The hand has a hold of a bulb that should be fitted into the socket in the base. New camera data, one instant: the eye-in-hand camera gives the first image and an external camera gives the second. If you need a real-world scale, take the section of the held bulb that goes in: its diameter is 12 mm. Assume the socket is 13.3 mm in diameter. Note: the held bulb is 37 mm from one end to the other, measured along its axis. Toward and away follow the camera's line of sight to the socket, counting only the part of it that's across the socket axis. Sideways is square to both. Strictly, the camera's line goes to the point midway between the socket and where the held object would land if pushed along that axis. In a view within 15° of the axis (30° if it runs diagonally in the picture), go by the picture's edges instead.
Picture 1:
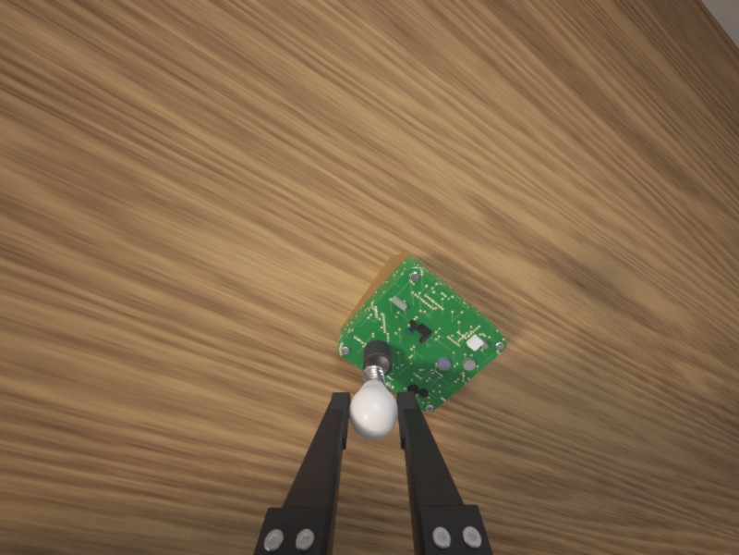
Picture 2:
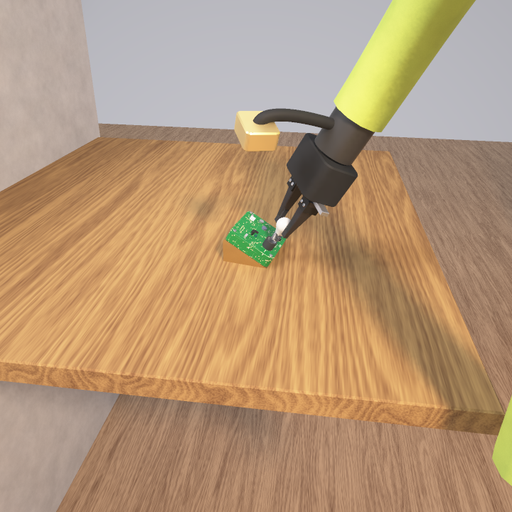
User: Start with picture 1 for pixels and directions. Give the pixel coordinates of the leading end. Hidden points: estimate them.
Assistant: x=373, y=373
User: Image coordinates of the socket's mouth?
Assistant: x=377, y=365
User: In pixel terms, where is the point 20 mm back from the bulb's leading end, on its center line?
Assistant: x=373, y=402
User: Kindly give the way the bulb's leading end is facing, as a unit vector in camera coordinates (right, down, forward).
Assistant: [-0.02, -0.34, 0.94]
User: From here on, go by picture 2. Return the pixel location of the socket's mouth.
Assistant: x=271, y=240
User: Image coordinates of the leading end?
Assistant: x=275, y=239
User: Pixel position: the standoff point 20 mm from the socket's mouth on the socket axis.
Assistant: x=279, y=229
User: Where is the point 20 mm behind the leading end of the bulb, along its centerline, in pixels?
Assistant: x=282, y=228
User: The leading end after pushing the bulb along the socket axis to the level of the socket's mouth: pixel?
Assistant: x=273, y=241
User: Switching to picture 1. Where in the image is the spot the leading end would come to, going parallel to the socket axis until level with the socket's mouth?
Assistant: x=373, y=368
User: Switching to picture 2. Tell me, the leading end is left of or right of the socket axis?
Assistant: Right
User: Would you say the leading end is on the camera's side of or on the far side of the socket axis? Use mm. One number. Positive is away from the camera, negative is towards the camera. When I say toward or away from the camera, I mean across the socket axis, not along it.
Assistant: -1
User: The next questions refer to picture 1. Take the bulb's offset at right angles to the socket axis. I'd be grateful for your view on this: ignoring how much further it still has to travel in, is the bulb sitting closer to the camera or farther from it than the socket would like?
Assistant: farther
